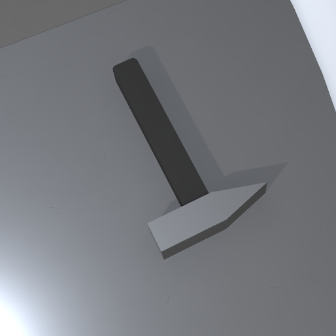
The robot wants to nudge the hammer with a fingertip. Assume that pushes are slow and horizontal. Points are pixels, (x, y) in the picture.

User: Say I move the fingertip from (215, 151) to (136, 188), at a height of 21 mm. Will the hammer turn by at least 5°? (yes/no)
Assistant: yes

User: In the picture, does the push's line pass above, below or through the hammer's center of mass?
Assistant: Above it

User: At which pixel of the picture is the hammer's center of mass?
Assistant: (197, 211)

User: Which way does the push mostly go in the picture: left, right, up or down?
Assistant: left
